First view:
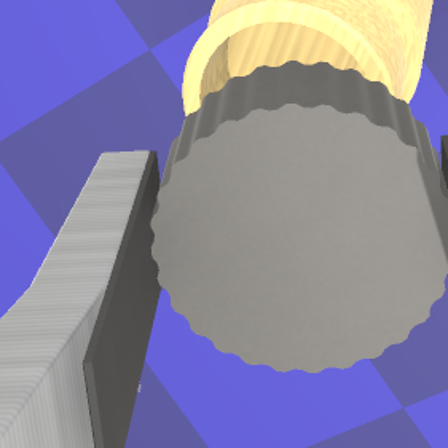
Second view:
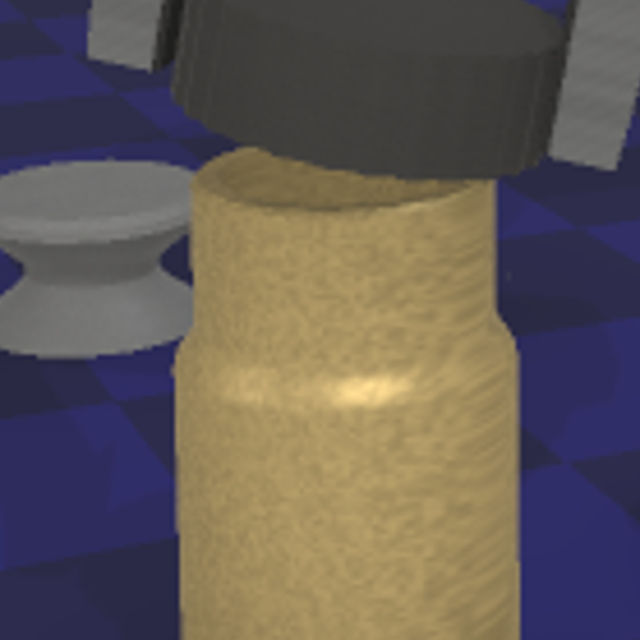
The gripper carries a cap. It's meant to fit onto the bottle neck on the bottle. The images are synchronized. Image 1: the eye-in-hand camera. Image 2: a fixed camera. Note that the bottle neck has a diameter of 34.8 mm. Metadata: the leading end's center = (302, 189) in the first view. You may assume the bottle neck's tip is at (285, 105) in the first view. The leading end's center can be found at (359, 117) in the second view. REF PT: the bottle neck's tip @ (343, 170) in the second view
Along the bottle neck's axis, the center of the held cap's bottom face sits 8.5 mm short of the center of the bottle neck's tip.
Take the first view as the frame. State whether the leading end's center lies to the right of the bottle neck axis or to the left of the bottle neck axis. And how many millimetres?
Right, 7.3 mm
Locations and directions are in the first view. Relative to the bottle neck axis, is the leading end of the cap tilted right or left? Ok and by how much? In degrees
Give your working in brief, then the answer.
Leading end at (302, 189)
10 mm back along its center line: (302, 228)
If it were straight, that would be at (288, 228)
The difference has a component of 13.2 px right
At about 7.23 px/mm, that's 13.2 / 7.23 = 1.8 mm
Its tail end leans asin(1.8 / 10) = 10° that way, so its leading end points left
Answer: Left, 10 degrees
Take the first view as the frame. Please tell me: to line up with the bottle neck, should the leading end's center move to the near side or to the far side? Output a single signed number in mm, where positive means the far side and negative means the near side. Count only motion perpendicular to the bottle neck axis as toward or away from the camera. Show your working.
The first view: leading end at (302, 189), bottle neck at (285, 105)
The second view: leading end at (359, 117), bottle neck at (343, 170)
Let g be the gap along the axis, d the offset away from the first view's camera, and s the offset to the right in the first view
s ≈ 7.3 mm
In the first view it looks 9.8 mm out along the axis: 0.5 g + 0.87 d - 0.04 s = 9.8
In the second view it looks 5.7 mm out along the axis: 0.97 g - 0.21 d - 0.15 s = 5.7
Solving: g = 8.5 mm, d = 6.7 mm
Answer: -6.7
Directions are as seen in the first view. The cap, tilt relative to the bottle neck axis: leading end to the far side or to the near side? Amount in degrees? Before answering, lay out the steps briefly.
Leading end at (302, 189)
10 mm back along its center line: (302, 228)
If it were straight, that would be at (288, 228)
The difference has a component of 4.3 px to the near side
At about 6.1 px/mm, that's 4.3 / 6.1 = 0.7 mm
Its tail end leans asin(0.7 / 10) = 4° that way, so its leading end points to the far side
Answer: Far side, 4 degrees
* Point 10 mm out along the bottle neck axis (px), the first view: (271, 137)
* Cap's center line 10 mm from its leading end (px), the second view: (375, 29)
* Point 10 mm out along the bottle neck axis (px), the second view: (341, 84)
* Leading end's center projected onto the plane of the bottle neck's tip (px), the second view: (361, 192)
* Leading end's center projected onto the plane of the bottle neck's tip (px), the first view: (313, 159)
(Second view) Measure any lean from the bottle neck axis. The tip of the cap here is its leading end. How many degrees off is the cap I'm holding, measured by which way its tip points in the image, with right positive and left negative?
-11°
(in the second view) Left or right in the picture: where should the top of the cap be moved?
Left
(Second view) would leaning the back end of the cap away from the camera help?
yes
